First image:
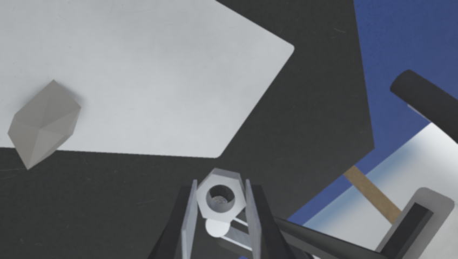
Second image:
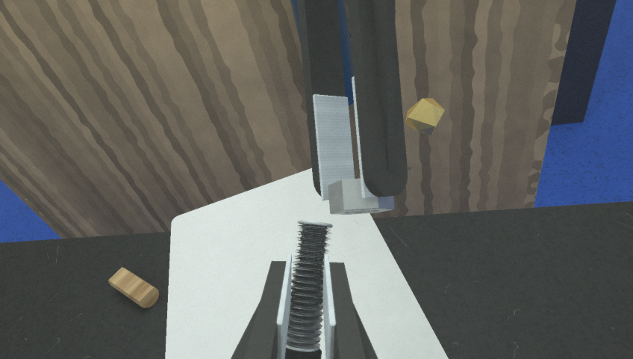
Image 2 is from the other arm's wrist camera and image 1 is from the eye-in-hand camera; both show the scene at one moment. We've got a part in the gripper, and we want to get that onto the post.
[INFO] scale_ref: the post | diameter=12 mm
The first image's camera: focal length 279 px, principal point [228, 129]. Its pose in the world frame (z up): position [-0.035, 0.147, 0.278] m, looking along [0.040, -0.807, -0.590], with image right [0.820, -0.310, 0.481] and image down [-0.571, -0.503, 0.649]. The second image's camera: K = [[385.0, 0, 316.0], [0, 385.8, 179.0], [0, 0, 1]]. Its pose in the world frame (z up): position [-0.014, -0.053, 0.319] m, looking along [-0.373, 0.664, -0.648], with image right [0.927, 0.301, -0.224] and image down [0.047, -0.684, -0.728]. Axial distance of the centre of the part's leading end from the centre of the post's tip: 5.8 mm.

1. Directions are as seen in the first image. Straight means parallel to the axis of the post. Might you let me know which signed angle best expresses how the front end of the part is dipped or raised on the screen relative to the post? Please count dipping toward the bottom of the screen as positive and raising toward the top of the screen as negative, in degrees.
-8°

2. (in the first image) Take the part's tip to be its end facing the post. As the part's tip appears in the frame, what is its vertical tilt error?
Tip tilted up

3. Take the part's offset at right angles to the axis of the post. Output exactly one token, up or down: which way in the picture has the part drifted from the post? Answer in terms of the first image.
up

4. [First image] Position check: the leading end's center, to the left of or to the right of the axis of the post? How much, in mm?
2.4 mm right

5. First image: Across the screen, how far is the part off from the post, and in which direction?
2.4 mm to the right

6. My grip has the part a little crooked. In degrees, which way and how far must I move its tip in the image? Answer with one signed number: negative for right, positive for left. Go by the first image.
6°

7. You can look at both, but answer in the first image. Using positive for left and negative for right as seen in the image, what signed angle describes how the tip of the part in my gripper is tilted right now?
-6°

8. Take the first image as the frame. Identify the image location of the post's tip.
[217, 225]

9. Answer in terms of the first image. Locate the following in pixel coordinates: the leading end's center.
[222, 190]

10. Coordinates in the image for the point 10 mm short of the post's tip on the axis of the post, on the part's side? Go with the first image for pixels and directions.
[217, 232]

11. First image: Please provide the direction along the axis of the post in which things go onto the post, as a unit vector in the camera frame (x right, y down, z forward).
[-0.03, 0.03, 1.00]

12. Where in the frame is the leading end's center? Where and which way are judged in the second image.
[361, 211]

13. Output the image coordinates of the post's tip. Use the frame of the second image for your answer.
[315, 222]

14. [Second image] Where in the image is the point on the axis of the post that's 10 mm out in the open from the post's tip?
[318, 191]

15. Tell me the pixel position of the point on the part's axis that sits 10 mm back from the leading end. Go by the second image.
[359, 183]

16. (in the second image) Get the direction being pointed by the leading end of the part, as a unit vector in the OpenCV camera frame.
[0.06, 0.98, -0.16]

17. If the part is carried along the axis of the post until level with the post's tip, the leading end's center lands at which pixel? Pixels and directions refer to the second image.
[360, 228]

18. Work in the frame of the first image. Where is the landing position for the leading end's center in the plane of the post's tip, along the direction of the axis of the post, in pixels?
[222, 188]
